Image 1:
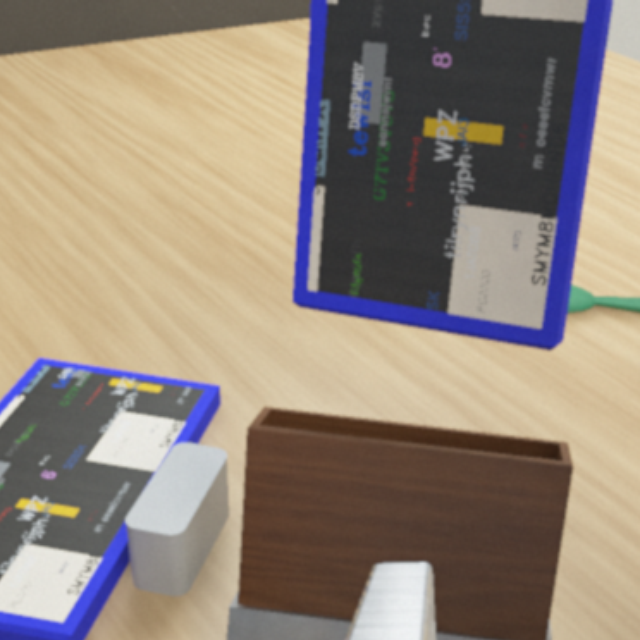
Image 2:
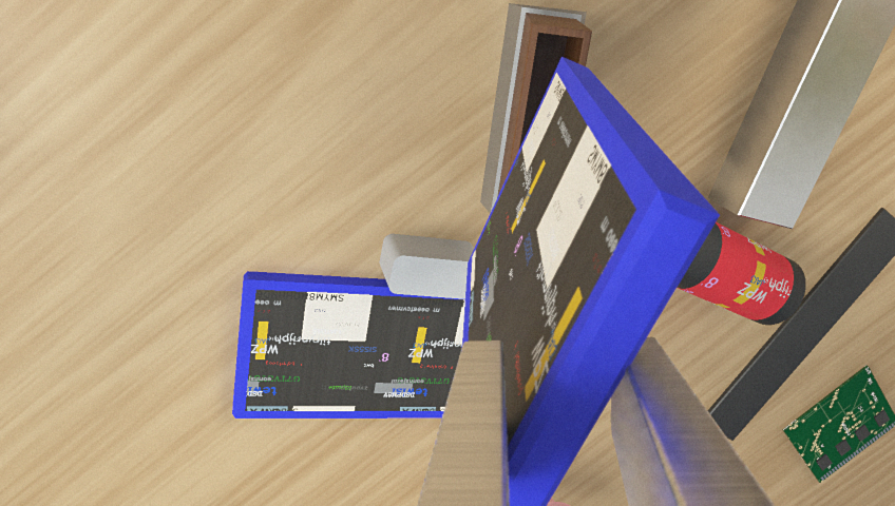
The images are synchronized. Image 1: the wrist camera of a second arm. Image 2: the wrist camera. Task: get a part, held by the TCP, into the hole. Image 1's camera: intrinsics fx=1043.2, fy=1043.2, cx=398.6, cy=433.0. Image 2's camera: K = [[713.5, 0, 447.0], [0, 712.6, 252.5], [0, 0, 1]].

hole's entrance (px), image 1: (411,434)
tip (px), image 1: (423,326)
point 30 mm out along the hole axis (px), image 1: (424,311)
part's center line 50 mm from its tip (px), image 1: (446,108)
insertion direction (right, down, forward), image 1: [-0.10, 0.95, 0.30]
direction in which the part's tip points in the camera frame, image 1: [-0.09, 0.95, 0.31]
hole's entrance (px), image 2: (540,150)
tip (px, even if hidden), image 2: (524,169)
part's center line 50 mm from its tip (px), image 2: (534,231)
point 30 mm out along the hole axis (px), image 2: (546,176)
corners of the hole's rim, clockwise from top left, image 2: (538,32), (583,38), (543,255), (502,249)
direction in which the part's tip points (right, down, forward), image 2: [0.05, -0.38, 0.92]
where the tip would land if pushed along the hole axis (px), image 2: (521,148)
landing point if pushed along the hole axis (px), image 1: (413,426)
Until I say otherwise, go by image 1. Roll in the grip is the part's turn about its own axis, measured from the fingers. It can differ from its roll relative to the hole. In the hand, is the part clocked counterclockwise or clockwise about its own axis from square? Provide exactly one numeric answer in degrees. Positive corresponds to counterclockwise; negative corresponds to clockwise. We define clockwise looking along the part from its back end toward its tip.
-25.2
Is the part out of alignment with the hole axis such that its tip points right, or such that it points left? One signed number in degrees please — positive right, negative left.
0.0
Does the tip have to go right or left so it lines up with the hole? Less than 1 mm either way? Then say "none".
none
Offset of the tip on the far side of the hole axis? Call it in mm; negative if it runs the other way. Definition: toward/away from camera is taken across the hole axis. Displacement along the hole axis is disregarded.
6.2
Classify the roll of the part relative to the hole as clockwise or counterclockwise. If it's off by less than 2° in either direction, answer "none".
clockwise
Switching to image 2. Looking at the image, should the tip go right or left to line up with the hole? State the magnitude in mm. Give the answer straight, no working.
right, 6.2 mm
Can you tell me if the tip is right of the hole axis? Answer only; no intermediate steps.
no
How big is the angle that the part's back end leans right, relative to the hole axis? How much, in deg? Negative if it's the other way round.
0.5
